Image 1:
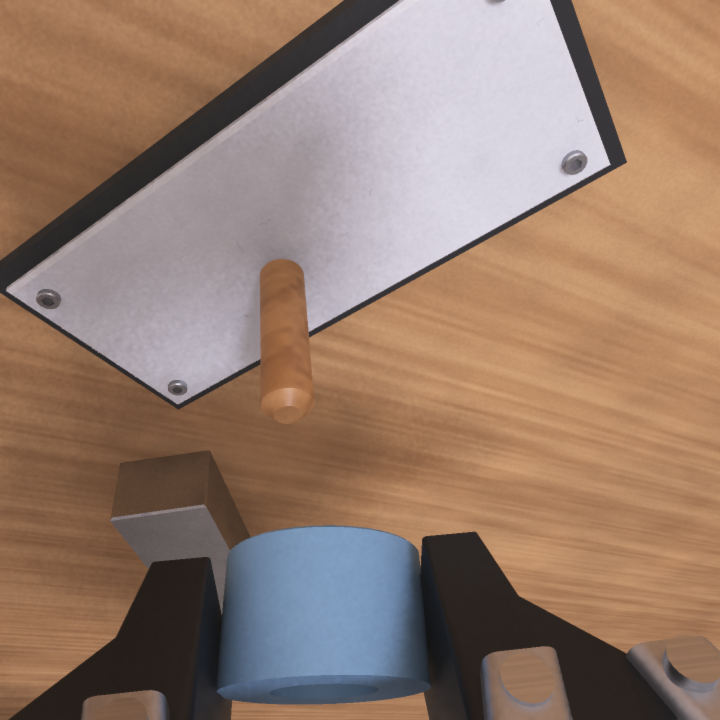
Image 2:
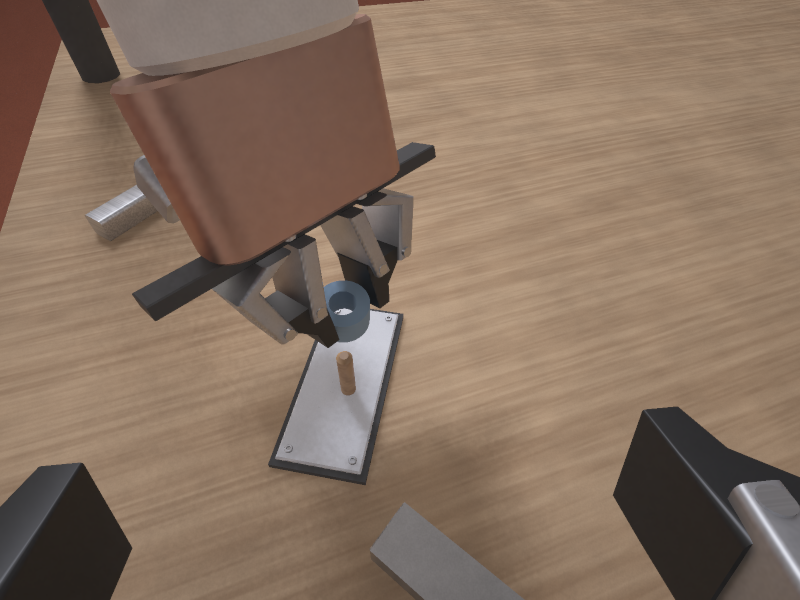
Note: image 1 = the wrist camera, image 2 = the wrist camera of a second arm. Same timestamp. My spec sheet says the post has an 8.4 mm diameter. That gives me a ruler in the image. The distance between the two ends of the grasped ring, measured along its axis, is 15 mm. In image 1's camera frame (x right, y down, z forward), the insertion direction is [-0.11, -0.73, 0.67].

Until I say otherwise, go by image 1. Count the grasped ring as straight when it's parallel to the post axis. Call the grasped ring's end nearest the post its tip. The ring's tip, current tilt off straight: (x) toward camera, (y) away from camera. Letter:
x

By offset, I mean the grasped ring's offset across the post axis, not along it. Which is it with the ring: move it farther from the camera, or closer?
Move it farther from the camera, 2 mm.

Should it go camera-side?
No.

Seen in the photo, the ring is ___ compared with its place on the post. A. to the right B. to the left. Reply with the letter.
A

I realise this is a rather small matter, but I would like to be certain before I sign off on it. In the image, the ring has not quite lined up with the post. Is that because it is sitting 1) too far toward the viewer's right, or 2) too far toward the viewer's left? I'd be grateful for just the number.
1

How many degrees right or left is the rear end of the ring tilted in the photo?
4° left.

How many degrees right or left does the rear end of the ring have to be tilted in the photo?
4° right.
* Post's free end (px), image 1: (288, 415)
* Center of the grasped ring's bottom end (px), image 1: (323, 557)
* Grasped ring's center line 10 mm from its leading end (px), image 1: (324, 642)
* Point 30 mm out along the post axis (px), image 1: (296, 608)
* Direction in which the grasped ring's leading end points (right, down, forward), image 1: [-0.03, -0.82, 0.56]
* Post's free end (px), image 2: (344, 355)
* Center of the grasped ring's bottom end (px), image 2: (343, 319)
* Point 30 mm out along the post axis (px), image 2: (339, 318)
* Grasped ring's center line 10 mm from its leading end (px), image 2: (343, 308)
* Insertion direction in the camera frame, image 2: [-0.03, 0.65, 0.76]
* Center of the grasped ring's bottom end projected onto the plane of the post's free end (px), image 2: (347, 349)
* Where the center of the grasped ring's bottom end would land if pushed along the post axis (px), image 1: (312, 407)

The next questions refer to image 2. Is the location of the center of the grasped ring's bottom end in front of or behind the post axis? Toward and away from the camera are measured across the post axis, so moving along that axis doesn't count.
Behind

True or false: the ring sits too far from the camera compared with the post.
True
